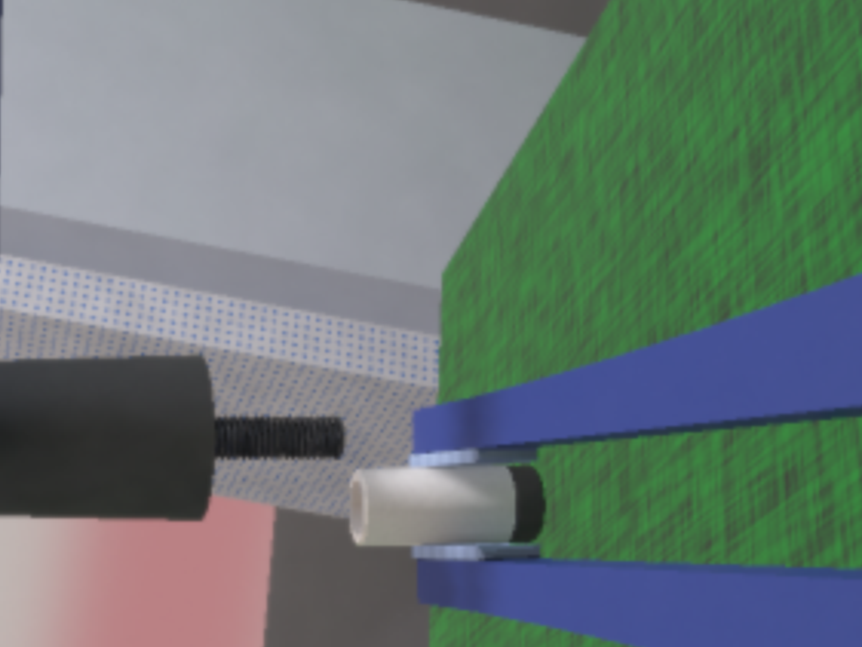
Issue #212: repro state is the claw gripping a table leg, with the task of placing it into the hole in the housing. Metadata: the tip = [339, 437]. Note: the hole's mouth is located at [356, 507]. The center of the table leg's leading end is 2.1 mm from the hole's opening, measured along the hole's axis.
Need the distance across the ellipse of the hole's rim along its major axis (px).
56
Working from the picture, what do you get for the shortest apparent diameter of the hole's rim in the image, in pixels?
12
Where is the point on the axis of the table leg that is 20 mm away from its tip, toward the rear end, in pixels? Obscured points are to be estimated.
[190, 438]
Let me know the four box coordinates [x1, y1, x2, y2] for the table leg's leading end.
[333, 416, 345, 459]
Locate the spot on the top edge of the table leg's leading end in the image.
[339, 415]
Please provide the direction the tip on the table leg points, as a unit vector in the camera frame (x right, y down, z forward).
[0.99, -0.01, 0.15]
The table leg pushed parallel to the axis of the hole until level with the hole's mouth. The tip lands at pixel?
[355, 437]
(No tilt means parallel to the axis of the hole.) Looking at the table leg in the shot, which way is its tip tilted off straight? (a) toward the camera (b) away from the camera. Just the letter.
b
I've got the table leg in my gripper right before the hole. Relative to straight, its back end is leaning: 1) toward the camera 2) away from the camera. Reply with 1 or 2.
1
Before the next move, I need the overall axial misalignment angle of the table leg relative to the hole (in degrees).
5
